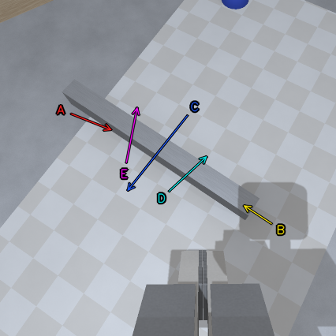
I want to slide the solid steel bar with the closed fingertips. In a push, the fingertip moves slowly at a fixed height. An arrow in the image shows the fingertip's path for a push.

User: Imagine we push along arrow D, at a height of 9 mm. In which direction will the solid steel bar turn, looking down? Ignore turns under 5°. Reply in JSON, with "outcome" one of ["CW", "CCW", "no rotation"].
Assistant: {"outcome": "CCW"}
